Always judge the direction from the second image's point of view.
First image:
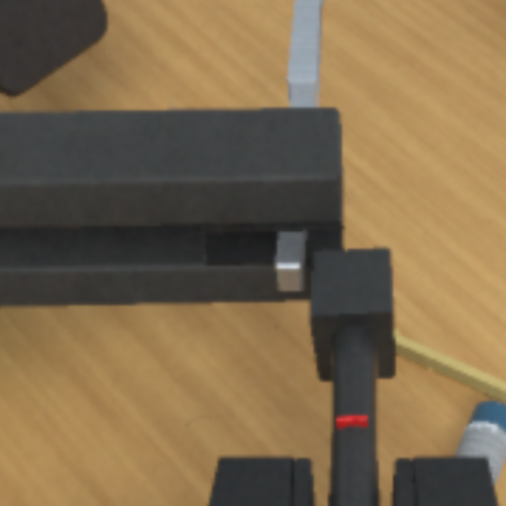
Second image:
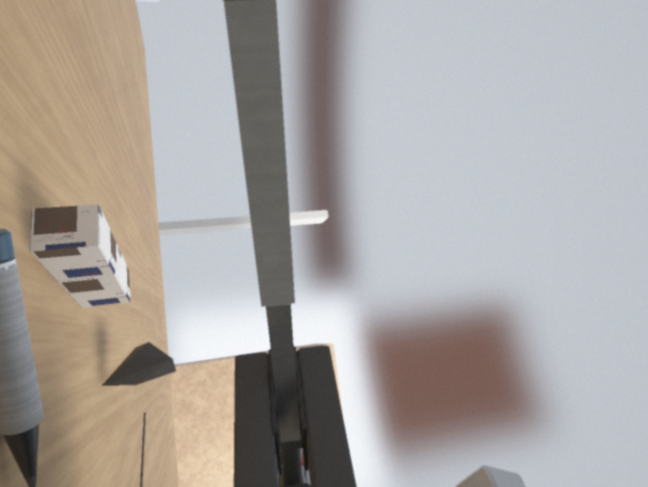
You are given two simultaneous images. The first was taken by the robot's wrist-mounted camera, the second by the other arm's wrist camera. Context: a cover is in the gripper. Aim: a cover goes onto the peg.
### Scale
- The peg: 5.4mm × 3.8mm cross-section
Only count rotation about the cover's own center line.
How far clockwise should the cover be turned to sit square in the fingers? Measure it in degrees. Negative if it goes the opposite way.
-4
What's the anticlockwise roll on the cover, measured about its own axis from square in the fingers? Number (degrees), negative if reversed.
-4
